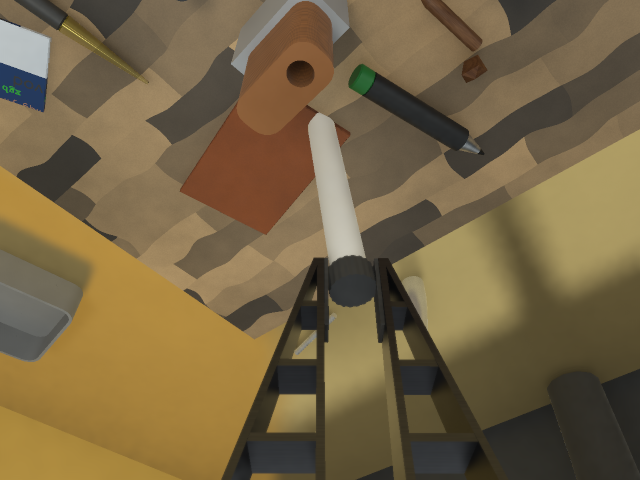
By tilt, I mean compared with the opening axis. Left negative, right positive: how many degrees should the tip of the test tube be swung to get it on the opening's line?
6°
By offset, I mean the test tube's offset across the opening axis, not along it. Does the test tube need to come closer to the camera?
Yes.
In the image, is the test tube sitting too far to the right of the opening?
Yes
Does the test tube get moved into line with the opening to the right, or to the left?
left
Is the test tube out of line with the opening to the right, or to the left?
right
